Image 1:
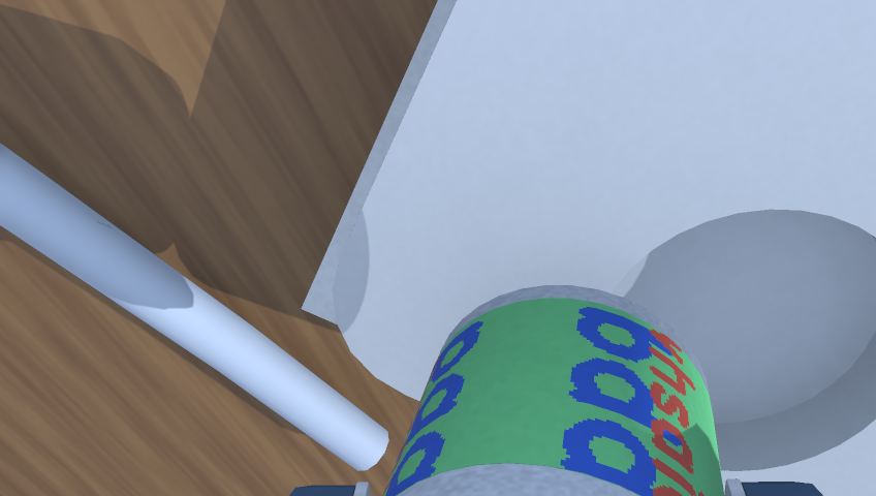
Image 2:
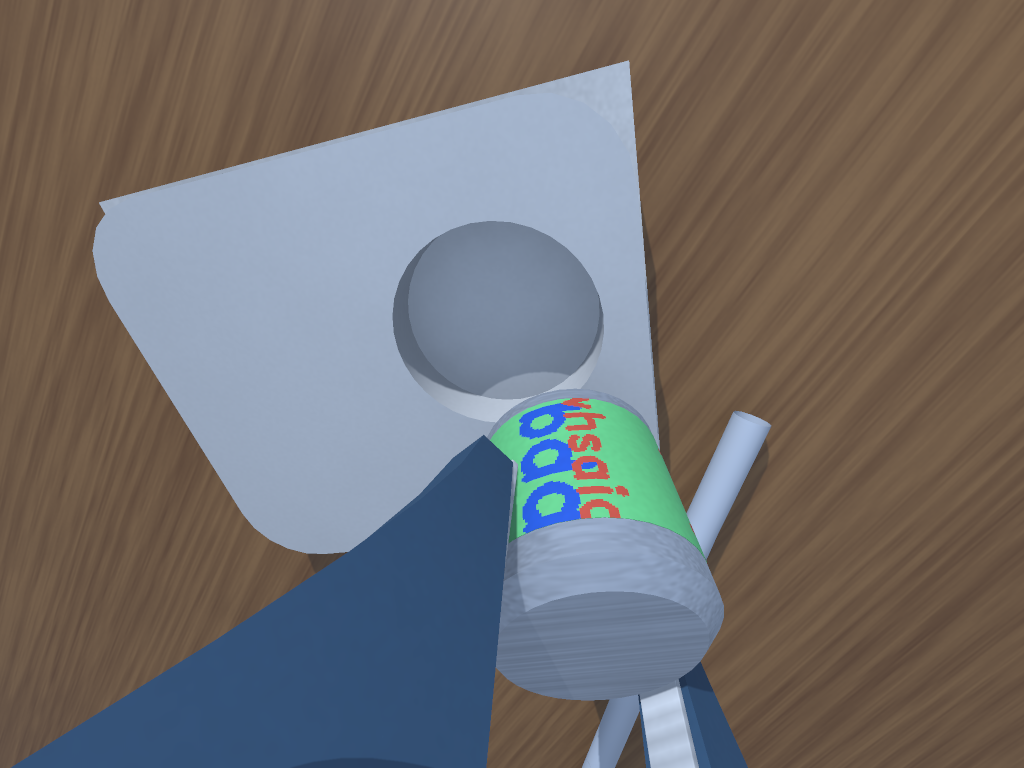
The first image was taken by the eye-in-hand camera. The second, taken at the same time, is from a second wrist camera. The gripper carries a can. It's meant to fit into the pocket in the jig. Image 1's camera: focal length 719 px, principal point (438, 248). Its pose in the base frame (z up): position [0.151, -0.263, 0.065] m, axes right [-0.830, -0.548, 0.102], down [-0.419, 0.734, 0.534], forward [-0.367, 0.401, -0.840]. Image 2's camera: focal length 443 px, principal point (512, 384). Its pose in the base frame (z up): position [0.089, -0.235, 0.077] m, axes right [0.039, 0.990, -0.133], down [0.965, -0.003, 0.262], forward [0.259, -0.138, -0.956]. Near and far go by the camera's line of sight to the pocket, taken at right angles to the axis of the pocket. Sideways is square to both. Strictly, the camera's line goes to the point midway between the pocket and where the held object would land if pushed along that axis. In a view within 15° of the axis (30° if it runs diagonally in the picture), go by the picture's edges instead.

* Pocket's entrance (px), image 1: (751, 353)
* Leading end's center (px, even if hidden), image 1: (567, 386)
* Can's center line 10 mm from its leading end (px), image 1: (557, 470)
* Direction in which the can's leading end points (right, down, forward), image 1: [0.23, -0.46, 0.86]
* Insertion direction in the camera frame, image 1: [0.09, -0.46, 0.88]
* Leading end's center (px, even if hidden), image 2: (566, 449)
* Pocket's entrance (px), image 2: (496, 332)
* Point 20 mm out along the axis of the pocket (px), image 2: (471, 404)
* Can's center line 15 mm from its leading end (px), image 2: (581, 541)
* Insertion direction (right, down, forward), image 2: [0.09, -0.46, 0.88]
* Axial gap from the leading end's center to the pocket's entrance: 7 mm
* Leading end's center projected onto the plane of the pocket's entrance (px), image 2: (565, 422)
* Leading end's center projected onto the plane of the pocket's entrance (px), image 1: (562, 341)
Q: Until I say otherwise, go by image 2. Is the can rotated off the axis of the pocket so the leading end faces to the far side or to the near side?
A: Near side
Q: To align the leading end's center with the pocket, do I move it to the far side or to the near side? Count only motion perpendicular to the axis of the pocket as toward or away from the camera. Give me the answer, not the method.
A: Near side
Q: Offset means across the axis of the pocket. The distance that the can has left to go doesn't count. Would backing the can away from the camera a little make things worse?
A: Yes
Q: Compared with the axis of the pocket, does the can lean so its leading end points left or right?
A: Left
